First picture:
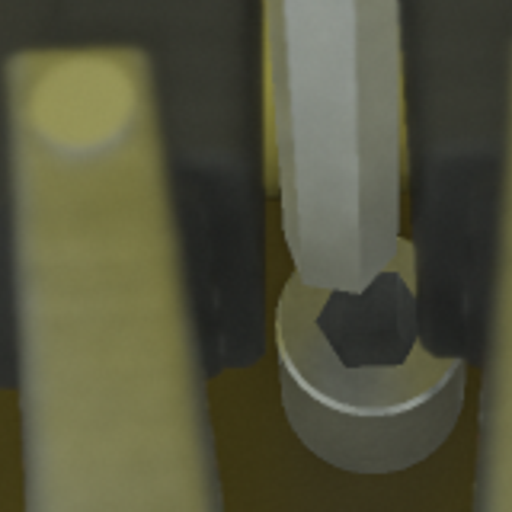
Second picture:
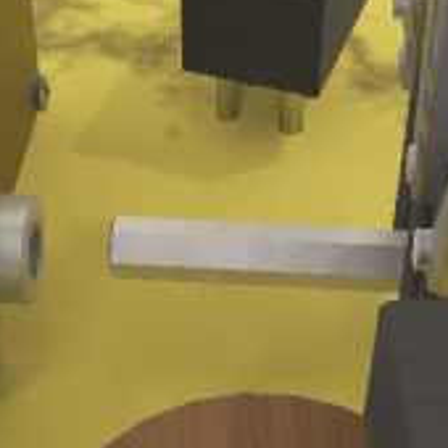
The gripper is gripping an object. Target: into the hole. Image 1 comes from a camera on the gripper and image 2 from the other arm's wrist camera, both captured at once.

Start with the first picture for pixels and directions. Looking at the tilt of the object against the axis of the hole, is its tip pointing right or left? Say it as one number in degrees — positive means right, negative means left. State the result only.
0
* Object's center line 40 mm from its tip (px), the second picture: (397, 261)
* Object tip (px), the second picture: (111, 247)

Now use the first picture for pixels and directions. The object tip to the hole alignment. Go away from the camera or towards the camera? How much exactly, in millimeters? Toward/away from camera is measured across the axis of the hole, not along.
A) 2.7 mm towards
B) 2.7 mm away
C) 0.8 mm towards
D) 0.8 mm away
C

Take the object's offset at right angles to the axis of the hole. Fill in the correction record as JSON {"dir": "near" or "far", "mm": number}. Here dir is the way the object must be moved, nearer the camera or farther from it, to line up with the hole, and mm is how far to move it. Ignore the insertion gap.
{"dir": "near", "mm": 0.8}
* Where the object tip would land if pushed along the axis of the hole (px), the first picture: (343, 310)
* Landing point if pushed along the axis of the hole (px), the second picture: (38, 243)
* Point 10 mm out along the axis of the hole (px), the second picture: (105, 253)
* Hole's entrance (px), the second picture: (35, 249)
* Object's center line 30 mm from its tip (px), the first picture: (332, 23)

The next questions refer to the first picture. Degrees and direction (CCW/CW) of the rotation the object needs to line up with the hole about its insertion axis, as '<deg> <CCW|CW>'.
12 CCW

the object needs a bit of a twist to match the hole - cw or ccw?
ccw
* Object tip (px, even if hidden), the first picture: (340, 246)
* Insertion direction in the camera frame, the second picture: [-1.00, -0.05, 0.07]
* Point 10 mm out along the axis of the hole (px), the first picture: (371, 258)
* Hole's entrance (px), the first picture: (371, 319)

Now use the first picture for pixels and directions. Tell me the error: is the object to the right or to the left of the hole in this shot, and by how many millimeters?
To the left, 2.3 millimeters

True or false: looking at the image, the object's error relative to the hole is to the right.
False
